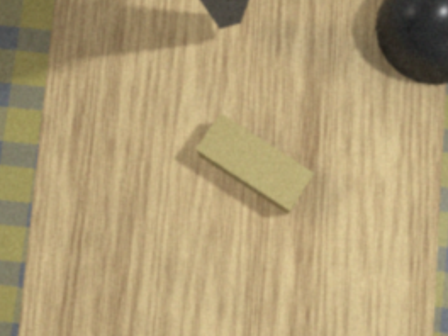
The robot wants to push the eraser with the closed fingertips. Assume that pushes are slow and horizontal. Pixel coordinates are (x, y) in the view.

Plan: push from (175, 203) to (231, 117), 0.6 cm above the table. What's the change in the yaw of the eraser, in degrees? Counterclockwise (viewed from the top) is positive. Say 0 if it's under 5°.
-47
